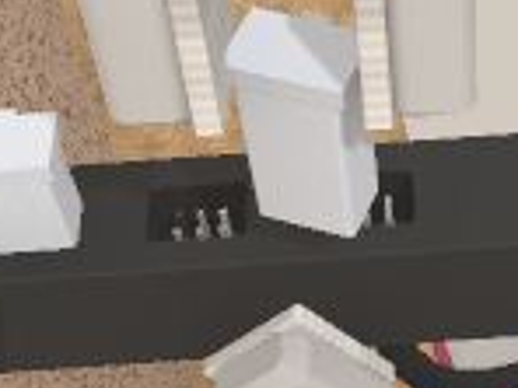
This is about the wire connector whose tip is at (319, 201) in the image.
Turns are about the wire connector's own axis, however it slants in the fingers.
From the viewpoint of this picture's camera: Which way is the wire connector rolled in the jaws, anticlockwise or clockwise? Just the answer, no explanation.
clockwise

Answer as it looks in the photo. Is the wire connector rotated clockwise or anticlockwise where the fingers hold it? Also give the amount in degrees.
clockwise, 20°

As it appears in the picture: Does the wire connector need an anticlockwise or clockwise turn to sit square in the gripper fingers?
anticlockwise

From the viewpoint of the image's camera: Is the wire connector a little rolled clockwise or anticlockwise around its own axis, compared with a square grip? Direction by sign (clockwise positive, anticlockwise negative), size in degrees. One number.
+20
